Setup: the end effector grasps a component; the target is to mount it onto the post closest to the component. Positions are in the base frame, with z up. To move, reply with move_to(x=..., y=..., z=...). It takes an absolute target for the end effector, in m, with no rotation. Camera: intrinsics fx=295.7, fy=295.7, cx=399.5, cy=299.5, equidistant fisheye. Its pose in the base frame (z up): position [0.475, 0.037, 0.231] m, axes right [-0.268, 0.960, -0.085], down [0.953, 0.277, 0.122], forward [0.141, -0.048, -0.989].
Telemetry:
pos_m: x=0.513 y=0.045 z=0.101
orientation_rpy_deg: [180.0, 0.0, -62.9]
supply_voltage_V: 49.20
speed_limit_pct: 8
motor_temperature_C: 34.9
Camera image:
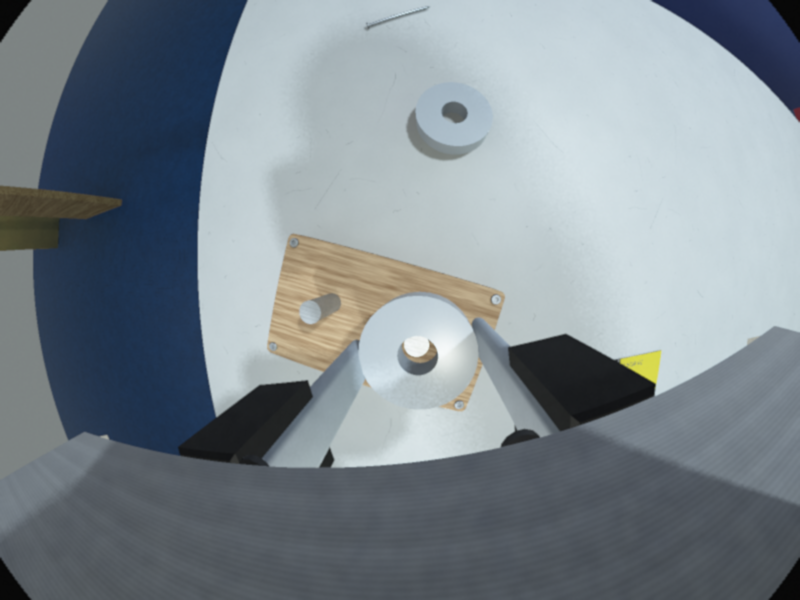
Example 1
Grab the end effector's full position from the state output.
x=0.513 y=0.045 z=0.101

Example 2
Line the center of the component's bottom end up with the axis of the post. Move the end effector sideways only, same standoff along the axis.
move_to(x=0.514, y=0.043, z=0.101)

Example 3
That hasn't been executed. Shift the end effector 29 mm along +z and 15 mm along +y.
move_to(x=0.513, y=0.060, z=0.130)
